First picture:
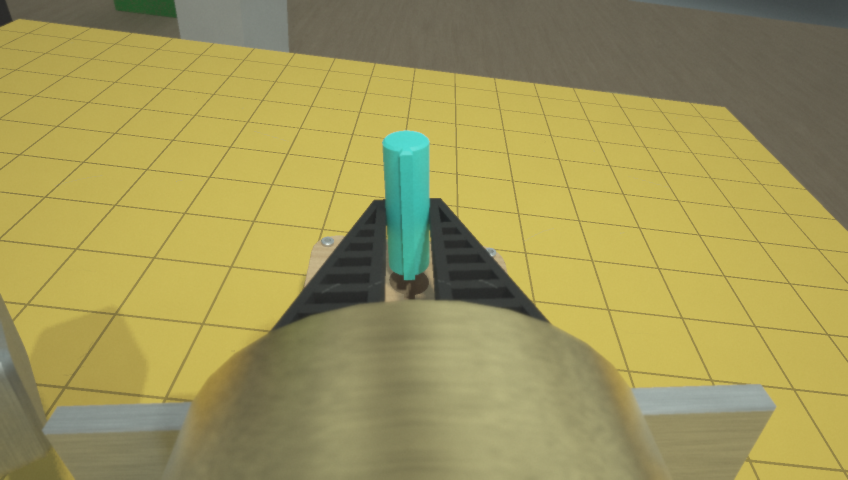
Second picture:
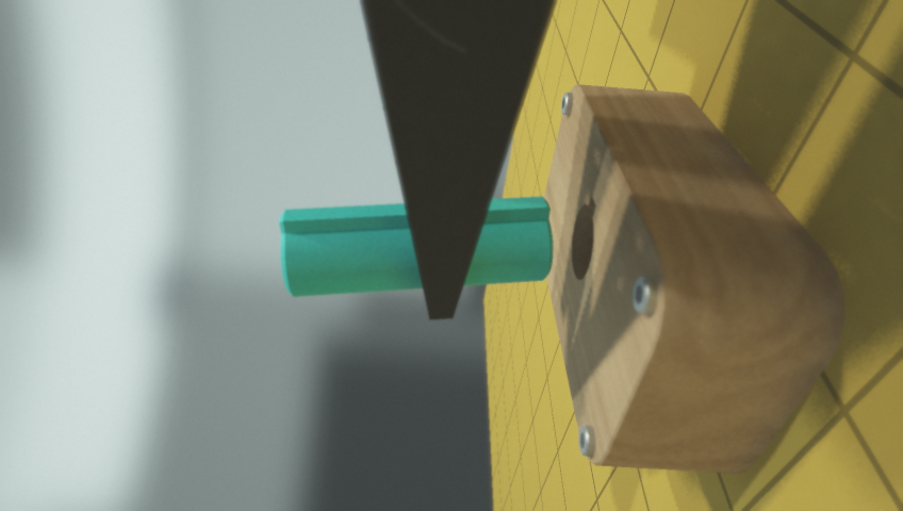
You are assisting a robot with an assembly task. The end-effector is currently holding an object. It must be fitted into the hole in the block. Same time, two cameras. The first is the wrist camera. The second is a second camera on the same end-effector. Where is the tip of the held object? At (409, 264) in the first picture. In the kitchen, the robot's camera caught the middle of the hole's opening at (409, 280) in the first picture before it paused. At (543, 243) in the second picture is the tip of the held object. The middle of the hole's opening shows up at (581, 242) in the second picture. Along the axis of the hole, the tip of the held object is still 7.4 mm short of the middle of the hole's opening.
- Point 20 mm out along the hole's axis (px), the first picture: (415, 237)
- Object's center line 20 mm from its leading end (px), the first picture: (407, 216)
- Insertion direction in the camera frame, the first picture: [-0.11, 0.78, 0.61]
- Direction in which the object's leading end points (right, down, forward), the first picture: [0.01, 0.83, 0.56]
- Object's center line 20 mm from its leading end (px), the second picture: (438, 249)
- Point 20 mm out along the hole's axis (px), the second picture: (477, 234)
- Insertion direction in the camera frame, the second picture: [1.00, 0.07, 0.04]
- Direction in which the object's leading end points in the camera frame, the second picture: [0.99, -0.06, 0.09]
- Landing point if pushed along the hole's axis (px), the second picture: (582, 245)
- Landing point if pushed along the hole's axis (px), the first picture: (407, 280)

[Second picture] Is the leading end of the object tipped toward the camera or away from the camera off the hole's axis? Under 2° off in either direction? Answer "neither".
Away

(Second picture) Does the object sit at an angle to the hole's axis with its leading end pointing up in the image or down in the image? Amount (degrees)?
7° up

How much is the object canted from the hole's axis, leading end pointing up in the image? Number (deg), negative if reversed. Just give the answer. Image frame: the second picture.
7

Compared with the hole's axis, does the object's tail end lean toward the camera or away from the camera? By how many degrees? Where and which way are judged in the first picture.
3° away

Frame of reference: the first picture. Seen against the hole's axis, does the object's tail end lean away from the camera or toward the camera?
Away

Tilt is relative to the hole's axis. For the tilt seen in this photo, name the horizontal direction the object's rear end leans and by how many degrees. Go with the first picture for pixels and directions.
Left, 7°

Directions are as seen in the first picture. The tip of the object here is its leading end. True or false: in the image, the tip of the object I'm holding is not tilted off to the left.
True

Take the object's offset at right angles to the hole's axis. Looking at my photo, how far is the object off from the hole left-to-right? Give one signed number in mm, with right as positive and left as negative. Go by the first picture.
-0.8 mm

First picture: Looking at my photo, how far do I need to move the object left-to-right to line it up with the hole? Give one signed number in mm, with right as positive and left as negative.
+0.8 mm
